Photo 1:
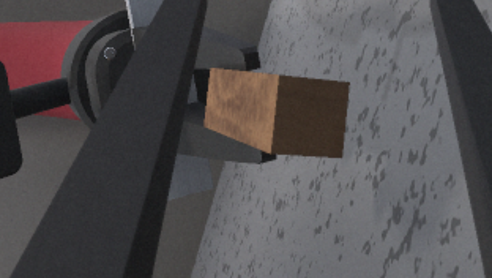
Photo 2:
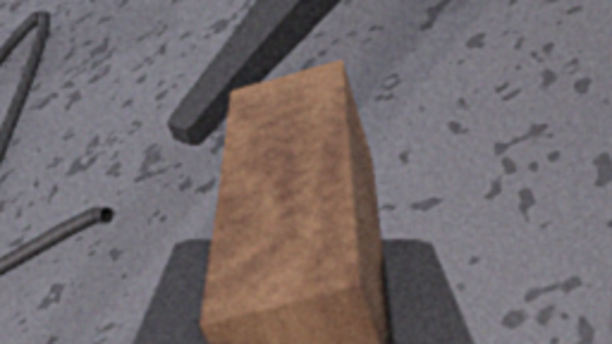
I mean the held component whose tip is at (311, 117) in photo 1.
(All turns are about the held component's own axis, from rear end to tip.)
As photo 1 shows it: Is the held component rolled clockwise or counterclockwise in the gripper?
Clockwise
